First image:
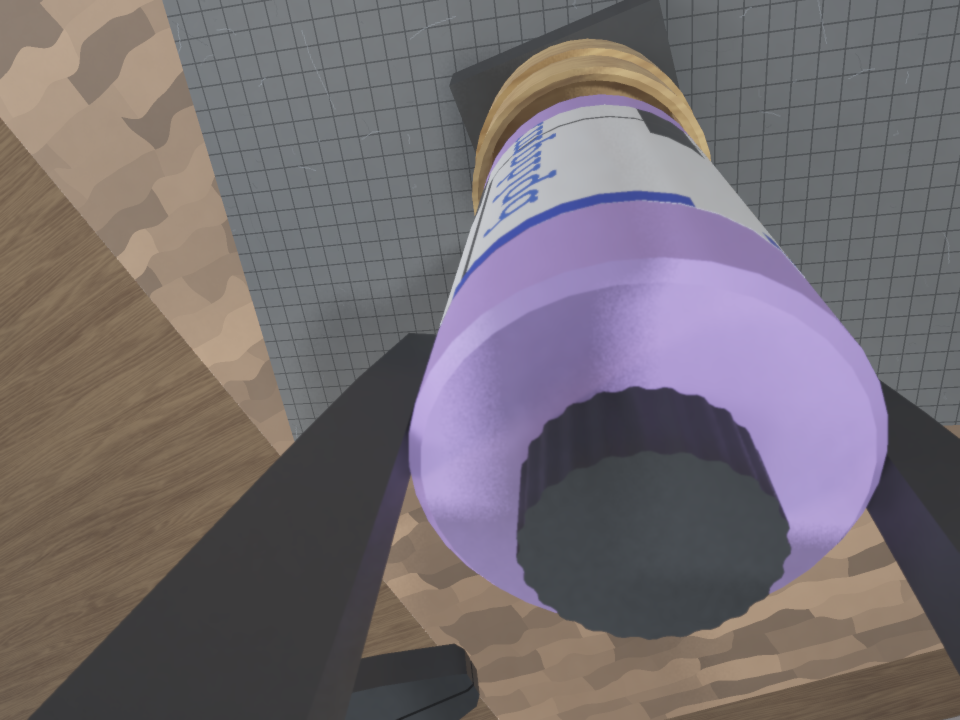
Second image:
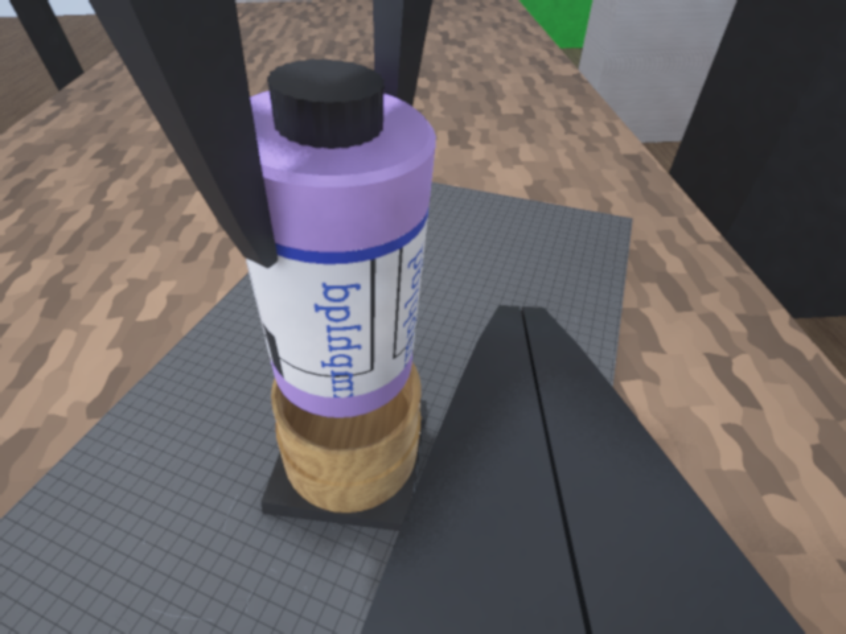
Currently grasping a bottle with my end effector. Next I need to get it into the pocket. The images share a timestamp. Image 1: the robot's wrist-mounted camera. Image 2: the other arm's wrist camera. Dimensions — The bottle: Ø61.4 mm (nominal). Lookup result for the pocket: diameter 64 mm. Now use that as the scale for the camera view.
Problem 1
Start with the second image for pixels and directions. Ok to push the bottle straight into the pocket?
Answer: Yes. It's lined up and straight, so guide it straight in.
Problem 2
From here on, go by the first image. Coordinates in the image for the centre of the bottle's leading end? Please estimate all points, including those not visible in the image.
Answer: (593, 212)
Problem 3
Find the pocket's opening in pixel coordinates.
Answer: (589, 195)
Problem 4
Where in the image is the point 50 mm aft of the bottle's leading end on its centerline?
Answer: (606, 289)
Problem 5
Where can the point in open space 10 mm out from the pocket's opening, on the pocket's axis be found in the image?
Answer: (591, 205)
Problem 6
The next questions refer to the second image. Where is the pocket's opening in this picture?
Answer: (347, 386)
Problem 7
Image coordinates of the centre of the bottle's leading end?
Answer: (344, 360)
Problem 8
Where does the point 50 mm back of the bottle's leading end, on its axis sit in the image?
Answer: (339, 278)
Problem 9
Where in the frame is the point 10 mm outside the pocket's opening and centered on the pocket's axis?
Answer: (347, 374)
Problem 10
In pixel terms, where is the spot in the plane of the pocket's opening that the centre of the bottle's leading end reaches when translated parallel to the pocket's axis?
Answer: (345, 385)
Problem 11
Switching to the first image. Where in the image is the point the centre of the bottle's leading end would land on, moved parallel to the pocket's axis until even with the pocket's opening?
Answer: (590, 191)
